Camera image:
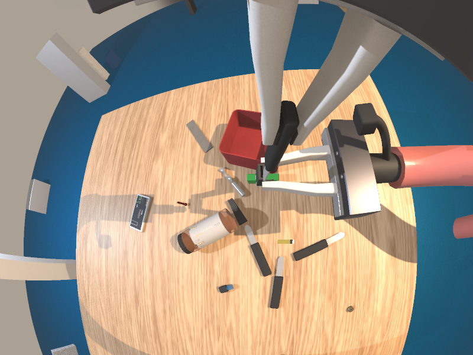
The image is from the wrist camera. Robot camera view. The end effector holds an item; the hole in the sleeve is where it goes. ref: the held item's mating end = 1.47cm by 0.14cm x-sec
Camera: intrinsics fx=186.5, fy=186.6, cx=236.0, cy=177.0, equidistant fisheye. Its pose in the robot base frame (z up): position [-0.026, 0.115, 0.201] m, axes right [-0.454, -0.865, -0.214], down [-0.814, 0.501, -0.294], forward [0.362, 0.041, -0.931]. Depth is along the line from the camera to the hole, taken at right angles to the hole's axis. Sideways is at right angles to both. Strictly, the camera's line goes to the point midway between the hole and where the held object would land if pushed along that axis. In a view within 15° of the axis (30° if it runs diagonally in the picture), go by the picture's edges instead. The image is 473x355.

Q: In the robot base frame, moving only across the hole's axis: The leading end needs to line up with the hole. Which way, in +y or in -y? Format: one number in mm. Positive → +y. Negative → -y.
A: -6.2

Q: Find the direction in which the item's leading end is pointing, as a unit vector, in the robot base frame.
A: [0.08, 0.20, -0.98]

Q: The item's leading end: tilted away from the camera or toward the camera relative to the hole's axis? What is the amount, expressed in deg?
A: 0.0 degrees

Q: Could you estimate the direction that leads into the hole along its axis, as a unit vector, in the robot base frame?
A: [0.08, 0.20, -0.98]

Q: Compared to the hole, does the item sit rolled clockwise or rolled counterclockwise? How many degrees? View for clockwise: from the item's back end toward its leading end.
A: counterclockwise, 0.5 degrees

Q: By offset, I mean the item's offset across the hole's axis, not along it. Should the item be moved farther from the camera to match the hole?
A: Yes

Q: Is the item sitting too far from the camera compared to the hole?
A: No

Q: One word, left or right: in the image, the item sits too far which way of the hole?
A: right
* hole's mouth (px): [261, 171]
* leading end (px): [263, 178]
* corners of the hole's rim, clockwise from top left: [260, 165], [262, 165], [263, 177], [260, 177]
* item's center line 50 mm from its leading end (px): [269, 162]
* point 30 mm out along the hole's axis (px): [265, 162]
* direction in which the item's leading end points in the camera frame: [0.00, 0.32, 0.95]
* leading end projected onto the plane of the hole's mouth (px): [262, 180]
